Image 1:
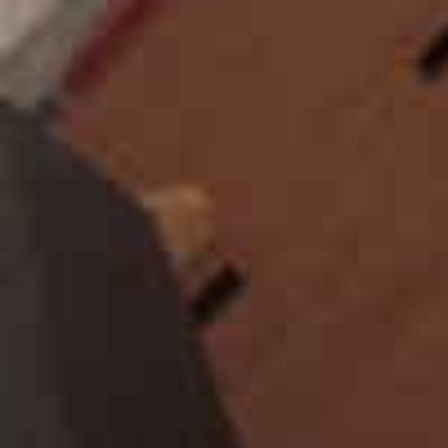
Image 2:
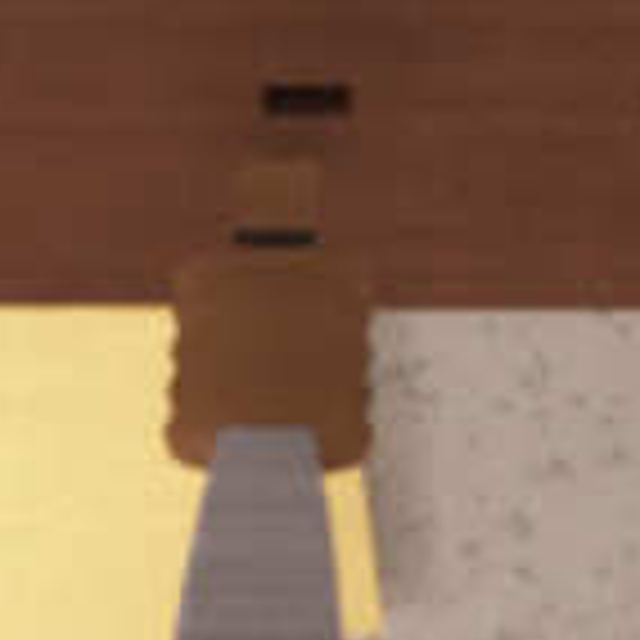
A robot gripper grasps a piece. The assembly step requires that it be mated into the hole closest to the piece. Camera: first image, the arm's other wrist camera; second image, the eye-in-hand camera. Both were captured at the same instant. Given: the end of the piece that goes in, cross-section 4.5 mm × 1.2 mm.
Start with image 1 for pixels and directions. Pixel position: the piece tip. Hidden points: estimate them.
(182, 251)
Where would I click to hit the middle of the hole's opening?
(210, 302)
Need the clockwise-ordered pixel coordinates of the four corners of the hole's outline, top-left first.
(226, 264), (248, 283), (194, 340), (173, 321)
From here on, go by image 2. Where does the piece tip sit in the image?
(278, 166)
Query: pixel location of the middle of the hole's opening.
(306, 100)
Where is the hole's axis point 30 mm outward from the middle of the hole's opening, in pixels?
(310, 358)
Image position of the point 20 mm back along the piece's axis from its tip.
(268, 428)
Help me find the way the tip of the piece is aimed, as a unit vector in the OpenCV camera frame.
[0.03, -0.72, 0.69]
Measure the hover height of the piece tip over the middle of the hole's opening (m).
0.0012
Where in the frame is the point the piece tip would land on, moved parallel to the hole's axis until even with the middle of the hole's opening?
(278, 157)
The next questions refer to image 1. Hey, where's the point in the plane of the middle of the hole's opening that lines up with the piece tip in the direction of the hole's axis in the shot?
(184, 245)
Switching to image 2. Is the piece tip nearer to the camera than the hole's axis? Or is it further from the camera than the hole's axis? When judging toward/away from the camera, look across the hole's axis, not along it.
further
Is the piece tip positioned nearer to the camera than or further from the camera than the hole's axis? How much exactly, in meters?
0.0036 m further
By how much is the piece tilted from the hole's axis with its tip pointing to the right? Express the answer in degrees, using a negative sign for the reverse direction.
1.3
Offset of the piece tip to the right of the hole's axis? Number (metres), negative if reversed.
-0.0016
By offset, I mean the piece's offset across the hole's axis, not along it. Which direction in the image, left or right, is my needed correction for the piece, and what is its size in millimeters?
Right, 1.6 mm
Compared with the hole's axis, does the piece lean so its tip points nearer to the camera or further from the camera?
nearer
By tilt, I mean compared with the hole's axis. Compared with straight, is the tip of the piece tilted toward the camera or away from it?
The tip is tilted 17.8° toward the camera.
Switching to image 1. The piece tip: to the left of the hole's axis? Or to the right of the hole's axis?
left
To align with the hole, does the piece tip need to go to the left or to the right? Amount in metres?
0.0022 m right
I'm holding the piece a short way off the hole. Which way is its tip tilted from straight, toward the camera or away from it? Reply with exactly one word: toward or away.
away
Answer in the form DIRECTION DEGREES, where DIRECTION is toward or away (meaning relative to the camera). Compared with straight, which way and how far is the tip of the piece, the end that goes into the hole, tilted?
away 10.6
